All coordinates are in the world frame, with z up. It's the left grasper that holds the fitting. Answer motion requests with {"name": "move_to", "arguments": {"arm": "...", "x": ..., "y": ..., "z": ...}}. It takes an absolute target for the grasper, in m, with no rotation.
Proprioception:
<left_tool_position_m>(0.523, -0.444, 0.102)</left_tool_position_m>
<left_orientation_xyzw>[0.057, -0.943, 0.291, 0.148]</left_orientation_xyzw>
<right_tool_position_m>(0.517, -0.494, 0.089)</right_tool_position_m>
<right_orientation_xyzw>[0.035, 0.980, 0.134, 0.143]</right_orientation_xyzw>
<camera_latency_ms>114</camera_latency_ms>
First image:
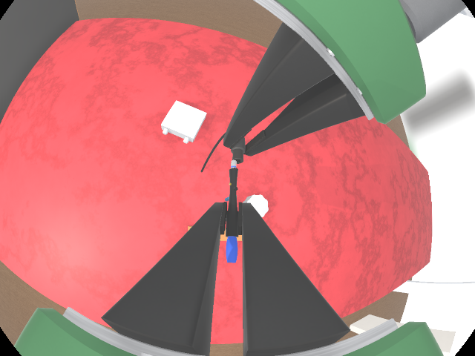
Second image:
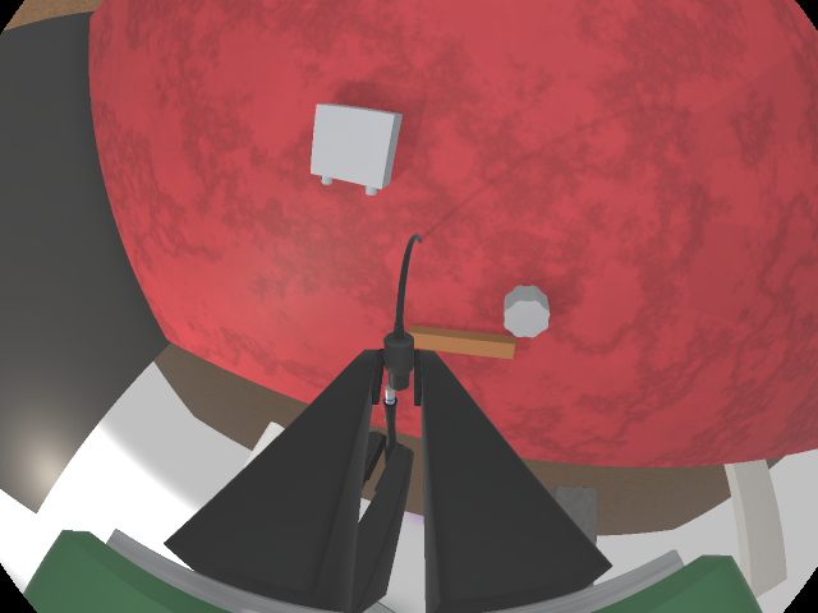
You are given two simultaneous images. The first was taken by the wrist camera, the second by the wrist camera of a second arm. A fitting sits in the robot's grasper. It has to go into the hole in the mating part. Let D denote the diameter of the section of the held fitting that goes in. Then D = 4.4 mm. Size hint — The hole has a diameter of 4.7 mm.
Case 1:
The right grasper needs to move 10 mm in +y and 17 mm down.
{"name": "move_to", "arguments": {"arm": "right", "x": 0.517, "y": -0.484, "z": 0.072}}

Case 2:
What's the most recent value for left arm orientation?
[0.057, -0.943, 0.291, 0.148]
